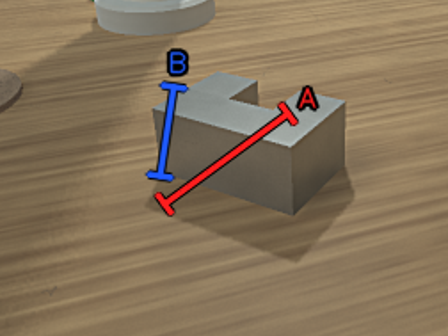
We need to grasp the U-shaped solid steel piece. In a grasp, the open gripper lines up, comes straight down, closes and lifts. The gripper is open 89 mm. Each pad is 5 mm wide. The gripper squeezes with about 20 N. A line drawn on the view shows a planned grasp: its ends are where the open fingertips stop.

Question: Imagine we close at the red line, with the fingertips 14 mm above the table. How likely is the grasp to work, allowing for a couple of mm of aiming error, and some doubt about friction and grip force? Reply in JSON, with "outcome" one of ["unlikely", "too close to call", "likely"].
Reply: {"outcome": "likely"}
